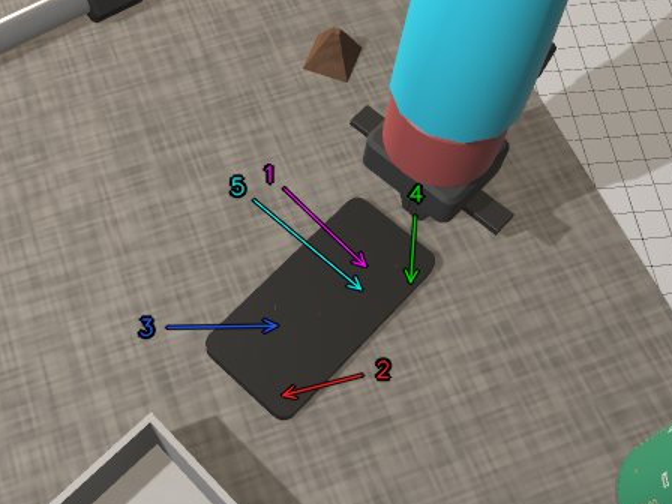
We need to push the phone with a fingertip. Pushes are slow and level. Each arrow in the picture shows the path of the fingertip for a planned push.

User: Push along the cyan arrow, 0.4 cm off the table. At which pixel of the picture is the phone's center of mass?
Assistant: [322, 303]

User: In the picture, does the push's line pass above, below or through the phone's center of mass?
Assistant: Above it

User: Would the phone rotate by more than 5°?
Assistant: Yes
